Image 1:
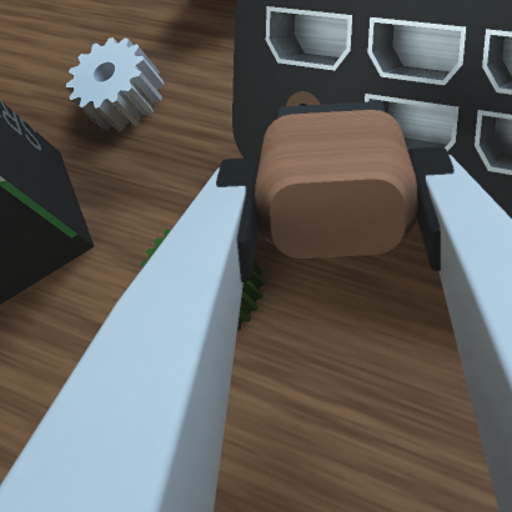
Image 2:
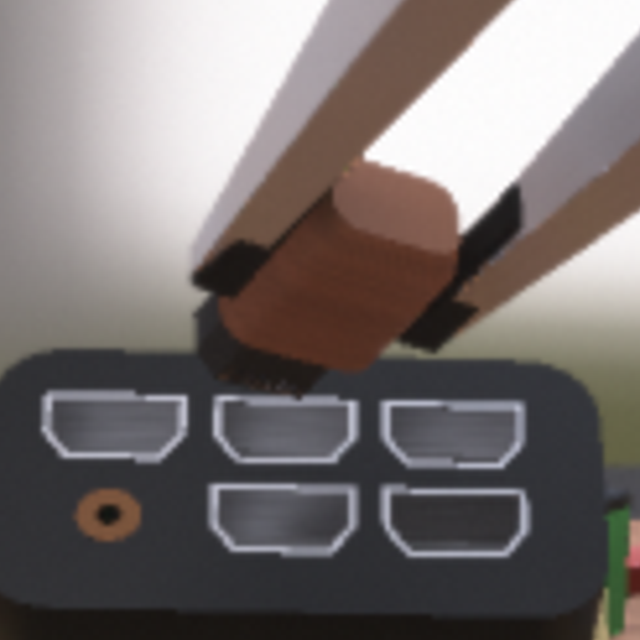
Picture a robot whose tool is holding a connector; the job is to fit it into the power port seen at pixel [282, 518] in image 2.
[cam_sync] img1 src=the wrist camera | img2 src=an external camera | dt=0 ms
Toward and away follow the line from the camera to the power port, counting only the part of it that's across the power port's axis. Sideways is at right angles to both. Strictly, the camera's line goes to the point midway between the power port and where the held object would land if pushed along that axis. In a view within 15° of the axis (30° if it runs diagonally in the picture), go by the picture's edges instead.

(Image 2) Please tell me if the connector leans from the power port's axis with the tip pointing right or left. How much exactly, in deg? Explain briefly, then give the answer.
Tip at (255, 360)
30 mm back along its center line: (354, 250)
If it were straight, that would be at (255, 216)
The difference has a component of 99.8 px right
At about 7.32 px/mm, that's 99.8 / 7.32 = 13.6 mm
Its tail end leans asin(13.6 / 30) = 27° that way, so its tip points left
Final answer: Left, 27°
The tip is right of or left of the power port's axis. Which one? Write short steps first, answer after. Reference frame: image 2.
Tip at (255, 360), power port at (282, 518)
Gap along the axis ≈ 31.3 mm
Pushed straight in, it lands at (255, 491)
Its miss has a component of 28.2 px left
Scale that way ≈ 6.44 px/mm
Offset = 28.2 / 6.44 = 4.4 mm
Final answer: Left
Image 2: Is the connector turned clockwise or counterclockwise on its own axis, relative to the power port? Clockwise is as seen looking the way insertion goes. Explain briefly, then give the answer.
Across its tip, its midline runs from (193, 344) to (314, 375)
Matched to the power port, that would run from (193, 339) to (315, 380)
So it's rolled about 5° counterclockwise
Final answer: Counterclockwise
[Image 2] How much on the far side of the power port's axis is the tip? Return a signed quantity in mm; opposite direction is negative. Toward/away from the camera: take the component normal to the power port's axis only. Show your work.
Image 2: tip at (255, 360), power port at (282, 518)
Image 1: tip at (332, 129), power port at (408, 128)
Let g be the gap along the axis, d the offset away from image 2's camera, and s the offset to the right in image 2
s ≈ -4.4 mm
In image 2 it looks 23.0 mm out along the axis: 0.6 g + 0.8 d + 0.01 s = 23.0
In image 1 it looks 13.2 mm out along the axis: 0.4 g - 0.51 d - 0.76 s = 13.2
Solving: g = 31.4 mm, d = 5.3 mm
Final answer: 5.3
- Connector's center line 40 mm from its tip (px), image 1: (337, 214)
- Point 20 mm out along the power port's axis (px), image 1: (374, 146)
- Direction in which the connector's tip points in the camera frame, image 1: [-0.02, -0.33, 0.94]
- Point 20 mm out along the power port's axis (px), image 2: (284, 437)
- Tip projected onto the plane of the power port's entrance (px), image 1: (392, 103)
